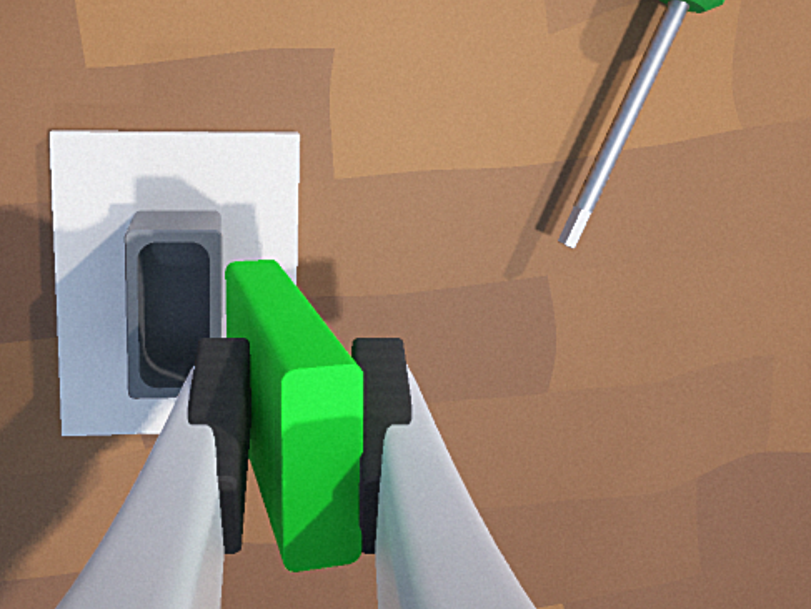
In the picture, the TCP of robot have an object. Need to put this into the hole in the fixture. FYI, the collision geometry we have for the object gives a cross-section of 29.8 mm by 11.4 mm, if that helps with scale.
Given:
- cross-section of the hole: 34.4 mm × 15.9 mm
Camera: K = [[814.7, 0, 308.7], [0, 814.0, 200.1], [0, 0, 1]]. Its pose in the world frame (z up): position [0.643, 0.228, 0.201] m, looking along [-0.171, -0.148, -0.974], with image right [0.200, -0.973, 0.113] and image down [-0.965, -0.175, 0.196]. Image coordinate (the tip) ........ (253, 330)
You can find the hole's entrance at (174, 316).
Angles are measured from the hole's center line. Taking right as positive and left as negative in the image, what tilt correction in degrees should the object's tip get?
6.4°
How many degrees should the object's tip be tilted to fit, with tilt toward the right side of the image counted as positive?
6.4°
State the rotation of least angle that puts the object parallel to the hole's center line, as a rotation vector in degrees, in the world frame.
[-6, -3, 0]
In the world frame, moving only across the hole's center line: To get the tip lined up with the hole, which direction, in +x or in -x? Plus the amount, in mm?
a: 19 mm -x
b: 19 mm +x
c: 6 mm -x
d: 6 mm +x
c
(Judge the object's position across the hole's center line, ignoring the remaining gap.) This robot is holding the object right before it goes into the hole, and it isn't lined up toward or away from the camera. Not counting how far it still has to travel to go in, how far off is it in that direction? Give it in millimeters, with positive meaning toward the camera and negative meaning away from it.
+3 mm
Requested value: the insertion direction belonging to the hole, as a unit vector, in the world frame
[0.00, 0.00, -1.00]
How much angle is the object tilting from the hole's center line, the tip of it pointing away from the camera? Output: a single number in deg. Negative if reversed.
1.5
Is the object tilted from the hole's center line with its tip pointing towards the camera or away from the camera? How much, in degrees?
Away, 1.5°
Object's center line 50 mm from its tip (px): (307, 439)
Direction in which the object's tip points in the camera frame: [-0.22, -0.17, 0.96]
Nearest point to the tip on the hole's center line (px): (170, 343)
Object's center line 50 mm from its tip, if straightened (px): (269, 449)
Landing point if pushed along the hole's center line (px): (250, 304)
